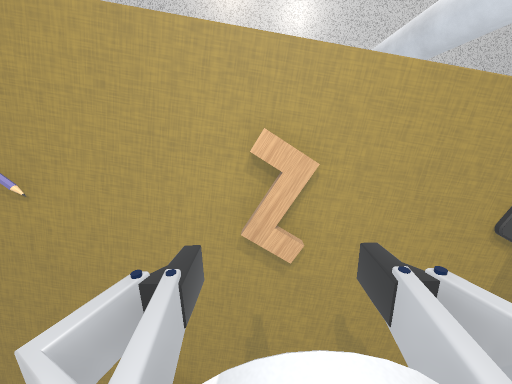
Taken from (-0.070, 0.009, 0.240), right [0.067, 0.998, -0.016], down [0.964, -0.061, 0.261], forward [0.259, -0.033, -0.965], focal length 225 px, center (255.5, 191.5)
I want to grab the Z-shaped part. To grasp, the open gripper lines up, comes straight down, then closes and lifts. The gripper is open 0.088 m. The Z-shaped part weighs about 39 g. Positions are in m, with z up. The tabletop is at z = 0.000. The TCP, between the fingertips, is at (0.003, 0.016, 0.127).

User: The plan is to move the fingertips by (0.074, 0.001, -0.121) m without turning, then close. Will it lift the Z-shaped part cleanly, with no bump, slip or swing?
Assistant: No.

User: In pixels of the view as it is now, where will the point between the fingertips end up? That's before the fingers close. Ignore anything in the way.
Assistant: (274, 260)
